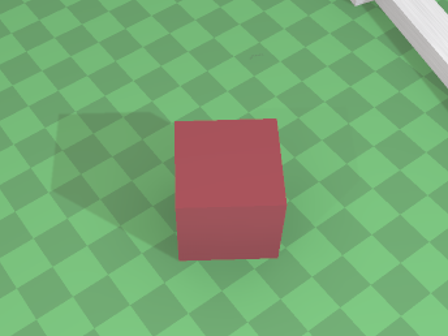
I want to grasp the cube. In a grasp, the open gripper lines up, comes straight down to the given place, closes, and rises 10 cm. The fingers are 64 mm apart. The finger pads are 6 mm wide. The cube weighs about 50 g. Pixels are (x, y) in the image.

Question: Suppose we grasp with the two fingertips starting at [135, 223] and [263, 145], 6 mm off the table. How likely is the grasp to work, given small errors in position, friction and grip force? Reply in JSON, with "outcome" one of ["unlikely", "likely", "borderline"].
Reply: {"outcome": "borderline"}
